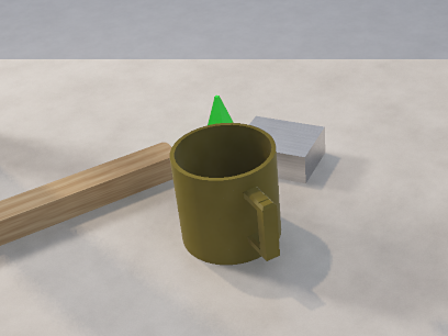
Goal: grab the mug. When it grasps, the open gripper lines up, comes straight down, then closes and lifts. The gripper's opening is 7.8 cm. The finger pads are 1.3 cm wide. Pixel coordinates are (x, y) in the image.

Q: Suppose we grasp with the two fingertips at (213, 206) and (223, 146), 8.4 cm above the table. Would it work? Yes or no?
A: No
